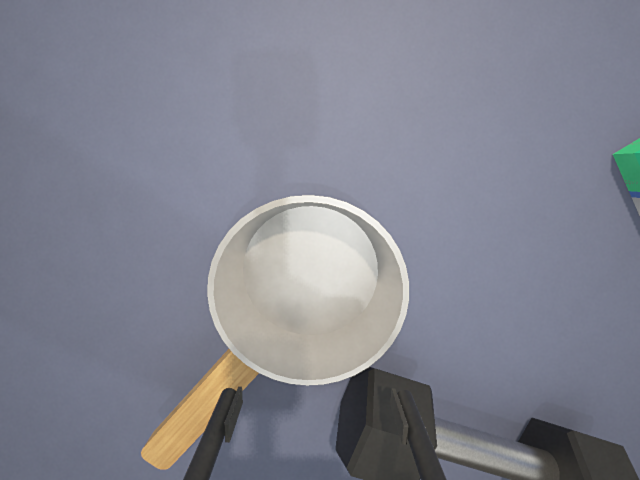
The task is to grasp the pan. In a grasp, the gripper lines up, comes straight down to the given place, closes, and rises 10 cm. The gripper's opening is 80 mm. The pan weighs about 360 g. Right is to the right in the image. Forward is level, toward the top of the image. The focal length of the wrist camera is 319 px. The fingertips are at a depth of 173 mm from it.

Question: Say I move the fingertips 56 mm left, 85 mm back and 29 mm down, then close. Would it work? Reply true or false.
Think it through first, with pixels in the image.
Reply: Open fingertips: (176, 473) and (293, 474)
Their height above the table: 36 mm
Way in: clear.
Between the pads: nothing. They close 9 mm to the side of it.
Answer: false

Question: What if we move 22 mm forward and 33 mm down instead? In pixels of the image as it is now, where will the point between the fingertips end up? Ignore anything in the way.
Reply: (317, 328)

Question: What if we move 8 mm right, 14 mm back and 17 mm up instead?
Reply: (332, 443)
